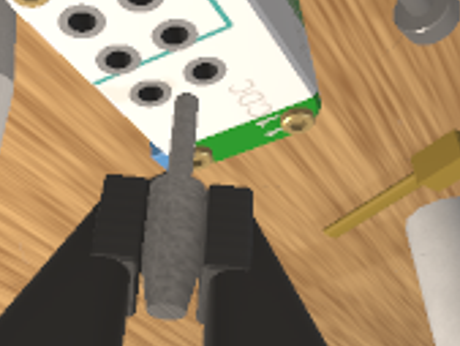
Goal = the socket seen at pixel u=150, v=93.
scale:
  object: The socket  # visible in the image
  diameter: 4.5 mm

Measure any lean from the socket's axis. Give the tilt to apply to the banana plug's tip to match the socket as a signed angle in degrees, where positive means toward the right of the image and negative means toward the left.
-9.3°

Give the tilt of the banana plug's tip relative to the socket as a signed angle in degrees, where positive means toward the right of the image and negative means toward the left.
+9.3°

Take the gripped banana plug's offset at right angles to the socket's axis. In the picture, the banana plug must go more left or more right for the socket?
More left

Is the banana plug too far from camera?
No

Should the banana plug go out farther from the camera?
Yes

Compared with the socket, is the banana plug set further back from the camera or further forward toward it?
Further forward
